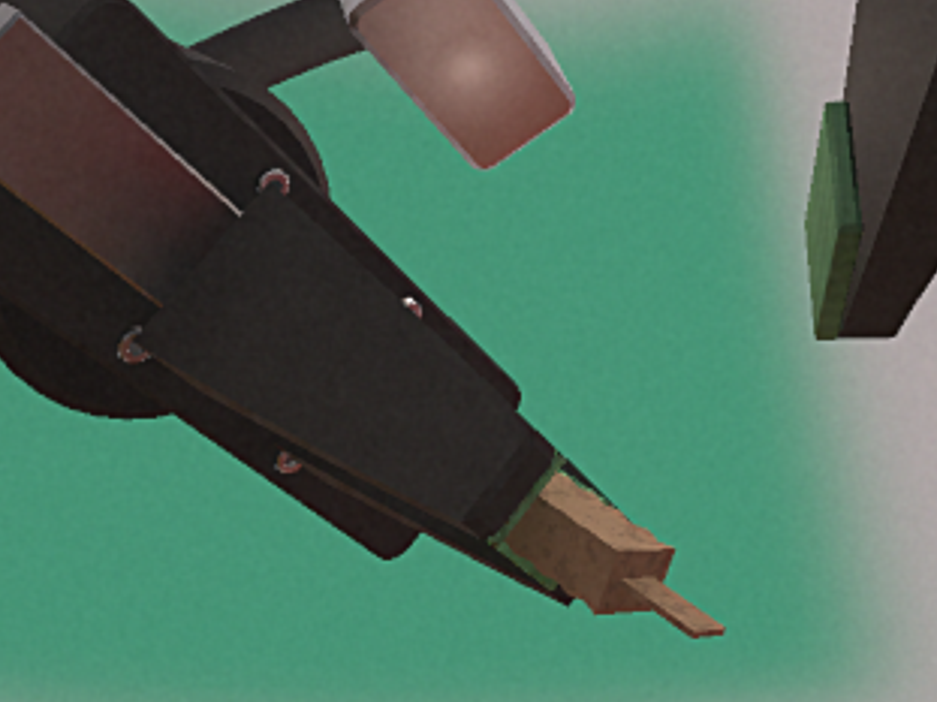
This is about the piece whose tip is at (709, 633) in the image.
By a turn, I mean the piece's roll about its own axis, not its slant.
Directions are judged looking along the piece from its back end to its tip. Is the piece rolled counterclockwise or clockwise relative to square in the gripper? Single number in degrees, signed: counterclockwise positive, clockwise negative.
-28
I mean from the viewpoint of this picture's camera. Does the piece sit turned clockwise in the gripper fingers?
No
